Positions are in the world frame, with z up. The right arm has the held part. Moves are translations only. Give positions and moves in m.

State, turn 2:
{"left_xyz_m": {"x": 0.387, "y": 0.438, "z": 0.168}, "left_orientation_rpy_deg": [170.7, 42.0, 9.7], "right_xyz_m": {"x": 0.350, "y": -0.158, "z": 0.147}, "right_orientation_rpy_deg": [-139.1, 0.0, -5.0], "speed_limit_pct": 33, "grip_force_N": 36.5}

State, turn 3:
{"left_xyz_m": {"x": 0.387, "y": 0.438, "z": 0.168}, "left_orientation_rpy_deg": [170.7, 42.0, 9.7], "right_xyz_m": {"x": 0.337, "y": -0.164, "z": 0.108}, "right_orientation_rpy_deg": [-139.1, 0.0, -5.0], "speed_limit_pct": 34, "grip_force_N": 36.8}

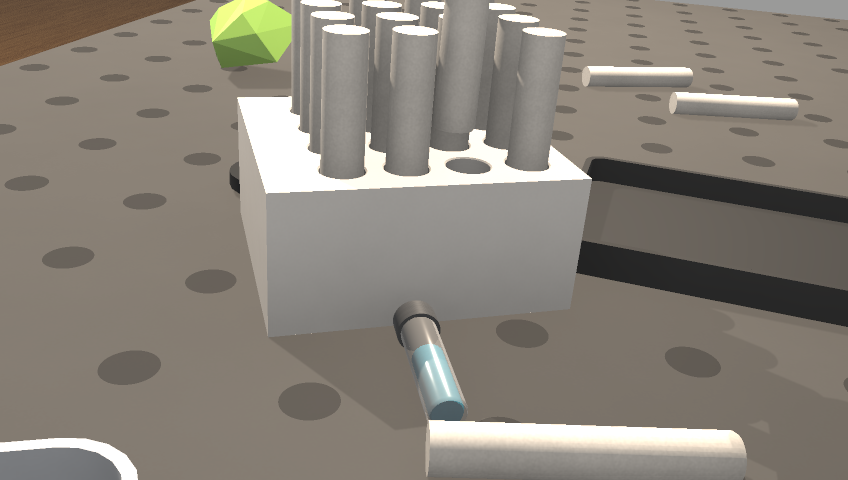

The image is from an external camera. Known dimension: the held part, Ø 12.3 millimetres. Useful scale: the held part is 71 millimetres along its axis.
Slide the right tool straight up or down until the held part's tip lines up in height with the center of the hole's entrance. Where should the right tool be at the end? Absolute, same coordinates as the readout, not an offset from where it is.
{"x": 0.337, "y": -0.164, "z": 0.098}
